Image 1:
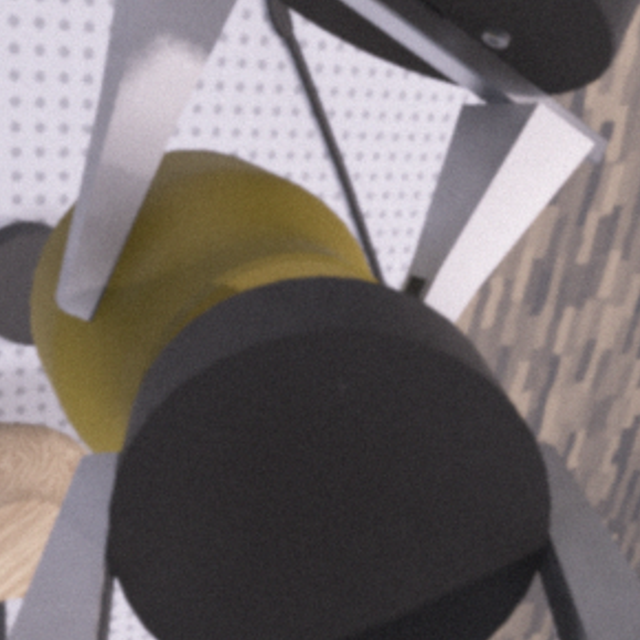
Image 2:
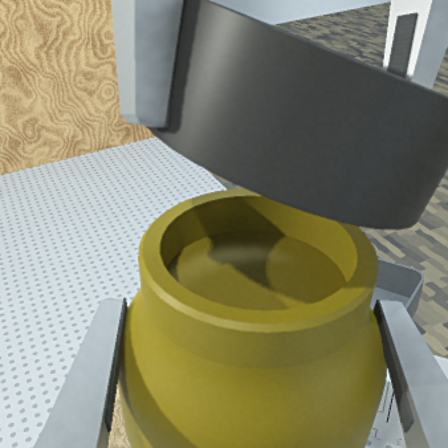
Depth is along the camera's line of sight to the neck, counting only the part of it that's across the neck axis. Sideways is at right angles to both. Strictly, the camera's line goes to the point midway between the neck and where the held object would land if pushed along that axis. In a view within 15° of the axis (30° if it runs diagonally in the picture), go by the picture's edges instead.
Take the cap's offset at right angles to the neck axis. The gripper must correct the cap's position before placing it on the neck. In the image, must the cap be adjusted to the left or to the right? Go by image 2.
To the left
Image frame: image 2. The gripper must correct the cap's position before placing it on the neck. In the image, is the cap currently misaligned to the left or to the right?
To the right
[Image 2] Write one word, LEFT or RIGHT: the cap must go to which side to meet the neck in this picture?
LEFT
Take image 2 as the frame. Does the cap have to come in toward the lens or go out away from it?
in
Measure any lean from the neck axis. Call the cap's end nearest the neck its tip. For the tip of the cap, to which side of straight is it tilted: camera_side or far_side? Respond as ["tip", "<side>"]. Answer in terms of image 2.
["tip", "camera_side"]
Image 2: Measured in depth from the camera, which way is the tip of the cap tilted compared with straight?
Toward the camera
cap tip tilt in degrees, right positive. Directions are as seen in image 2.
-17
